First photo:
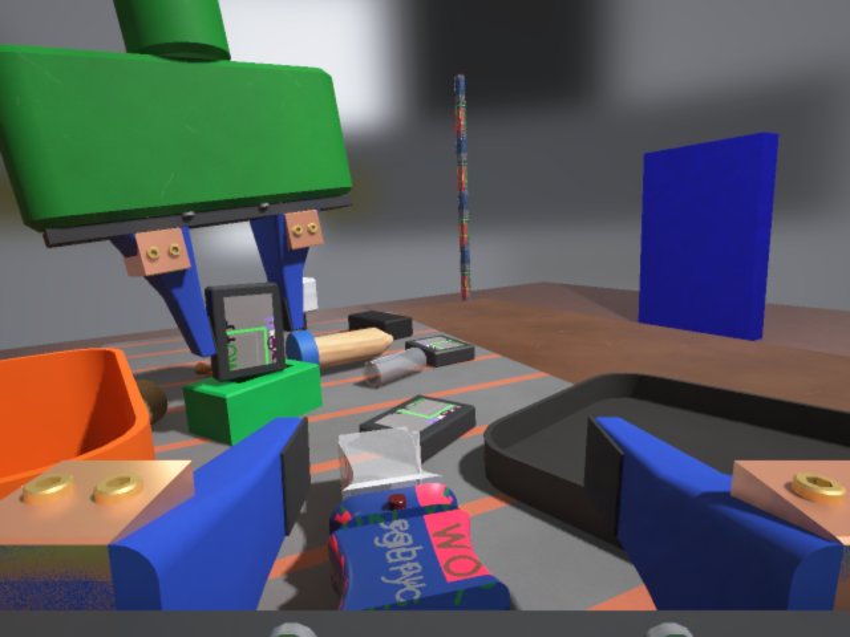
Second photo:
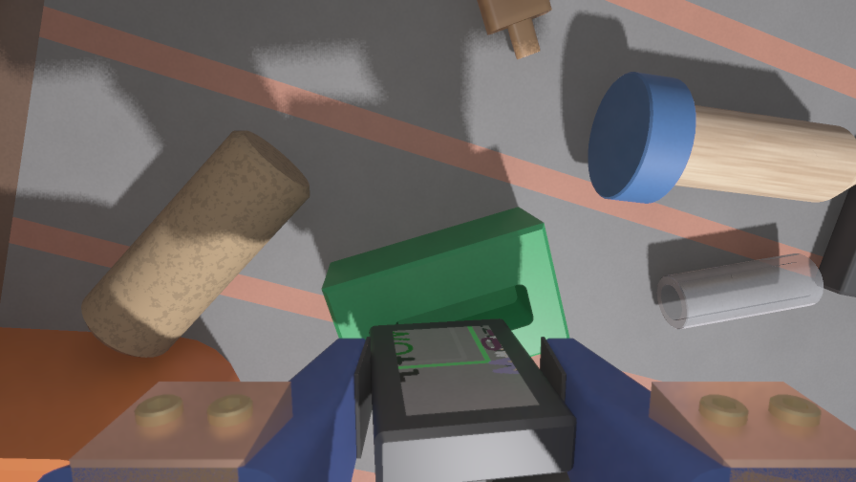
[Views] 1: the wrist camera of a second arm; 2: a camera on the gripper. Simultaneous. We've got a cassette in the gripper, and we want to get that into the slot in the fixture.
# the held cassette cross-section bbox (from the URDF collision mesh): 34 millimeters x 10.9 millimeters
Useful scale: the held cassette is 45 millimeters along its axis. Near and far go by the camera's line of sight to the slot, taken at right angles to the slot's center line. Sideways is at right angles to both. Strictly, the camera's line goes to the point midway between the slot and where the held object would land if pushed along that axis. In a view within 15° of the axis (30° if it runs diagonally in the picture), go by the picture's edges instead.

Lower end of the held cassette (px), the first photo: (250, 374)
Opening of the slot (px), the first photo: (261, 372)
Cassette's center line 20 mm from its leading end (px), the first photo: (247, 335)
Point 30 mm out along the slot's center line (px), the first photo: (255, 315)
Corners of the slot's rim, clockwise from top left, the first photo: (224, 380), (280, 363), (295, 365), (239, 383)
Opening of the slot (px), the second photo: (465, 322)
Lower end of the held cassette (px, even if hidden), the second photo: (437, 340)
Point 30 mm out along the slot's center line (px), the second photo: (491, 384)
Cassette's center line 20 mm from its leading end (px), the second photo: (452, 380)
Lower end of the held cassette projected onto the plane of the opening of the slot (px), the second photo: (436, 338)
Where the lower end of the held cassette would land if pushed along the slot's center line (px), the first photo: (250, 377)
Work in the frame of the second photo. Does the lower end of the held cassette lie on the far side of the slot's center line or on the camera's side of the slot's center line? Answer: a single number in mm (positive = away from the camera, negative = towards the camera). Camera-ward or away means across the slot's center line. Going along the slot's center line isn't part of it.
1.4
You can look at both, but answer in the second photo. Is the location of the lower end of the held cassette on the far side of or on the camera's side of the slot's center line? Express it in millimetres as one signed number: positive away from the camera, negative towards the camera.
1.4
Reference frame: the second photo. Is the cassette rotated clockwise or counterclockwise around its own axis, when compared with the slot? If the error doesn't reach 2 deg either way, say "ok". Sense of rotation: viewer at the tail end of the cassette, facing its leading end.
Clockwise
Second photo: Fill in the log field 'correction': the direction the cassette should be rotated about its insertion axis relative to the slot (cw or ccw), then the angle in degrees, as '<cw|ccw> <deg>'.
ccw 16
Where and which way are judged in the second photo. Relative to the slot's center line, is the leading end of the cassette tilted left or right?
Left
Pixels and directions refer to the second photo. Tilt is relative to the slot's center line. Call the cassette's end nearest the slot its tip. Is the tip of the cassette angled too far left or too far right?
Too far left
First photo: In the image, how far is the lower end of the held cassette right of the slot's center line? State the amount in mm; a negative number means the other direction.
-5.4
